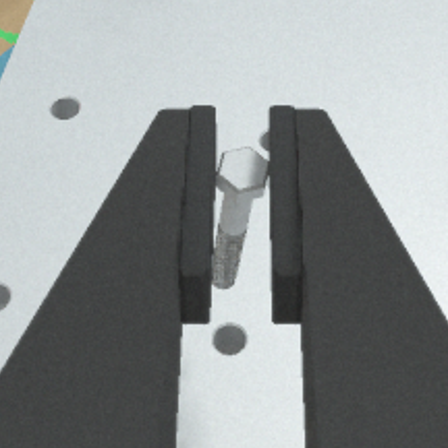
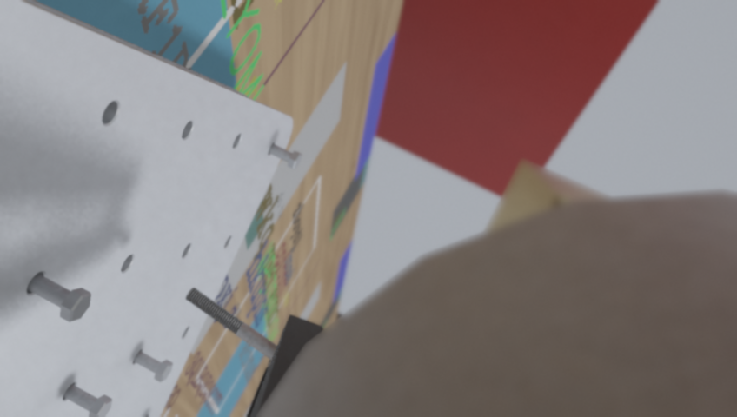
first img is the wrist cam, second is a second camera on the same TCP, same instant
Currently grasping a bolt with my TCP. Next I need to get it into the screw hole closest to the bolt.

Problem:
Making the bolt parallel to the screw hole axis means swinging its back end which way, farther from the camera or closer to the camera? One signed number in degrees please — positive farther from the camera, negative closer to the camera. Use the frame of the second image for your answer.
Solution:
0
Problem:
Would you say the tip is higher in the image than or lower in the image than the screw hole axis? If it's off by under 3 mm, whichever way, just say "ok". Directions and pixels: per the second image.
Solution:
ok
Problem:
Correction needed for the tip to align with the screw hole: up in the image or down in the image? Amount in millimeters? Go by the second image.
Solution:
Down, 0.6 mm
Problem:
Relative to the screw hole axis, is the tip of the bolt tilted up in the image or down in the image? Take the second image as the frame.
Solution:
Up
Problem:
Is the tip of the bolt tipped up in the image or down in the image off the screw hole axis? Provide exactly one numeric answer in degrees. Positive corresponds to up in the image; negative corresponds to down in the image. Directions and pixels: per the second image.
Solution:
7
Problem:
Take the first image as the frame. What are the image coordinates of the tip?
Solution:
[222, 277]
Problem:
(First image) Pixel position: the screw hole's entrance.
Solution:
[229, 338]
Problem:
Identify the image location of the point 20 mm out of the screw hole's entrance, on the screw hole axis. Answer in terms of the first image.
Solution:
[226, 250]
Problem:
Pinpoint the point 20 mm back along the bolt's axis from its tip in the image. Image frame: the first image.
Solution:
[240, 184]
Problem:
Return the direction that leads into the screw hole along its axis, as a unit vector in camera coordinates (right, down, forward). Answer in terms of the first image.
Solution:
[0.00, 0.62, 0.78]
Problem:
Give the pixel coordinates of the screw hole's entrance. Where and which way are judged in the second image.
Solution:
[127, 263]
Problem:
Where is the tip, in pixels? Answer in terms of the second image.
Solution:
[189, 293]
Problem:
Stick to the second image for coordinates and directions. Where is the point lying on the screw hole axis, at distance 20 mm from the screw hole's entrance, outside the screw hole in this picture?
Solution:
[215, 310]
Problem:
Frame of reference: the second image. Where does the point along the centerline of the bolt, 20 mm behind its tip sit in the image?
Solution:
[272, 351]
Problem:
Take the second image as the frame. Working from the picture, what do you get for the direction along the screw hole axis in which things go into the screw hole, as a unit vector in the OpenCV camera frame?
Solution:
[-0.89, -0.44, 0.11]
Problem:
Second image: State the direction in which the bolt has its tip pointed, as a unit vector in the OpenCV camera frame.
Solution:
[-0.83, -0.55, 0.14]
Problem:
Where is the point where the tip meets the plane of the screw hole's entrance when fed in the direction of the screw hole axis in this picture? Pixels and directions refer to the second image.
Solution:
[129, 261]
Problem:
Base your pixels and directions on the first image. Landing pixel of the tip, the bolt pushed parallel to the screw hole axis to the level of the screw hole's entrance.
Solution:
[225, 337]
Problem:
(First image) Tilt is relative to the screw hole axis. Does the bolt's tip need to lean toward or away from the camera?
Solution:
It needs to lean toward the camera.
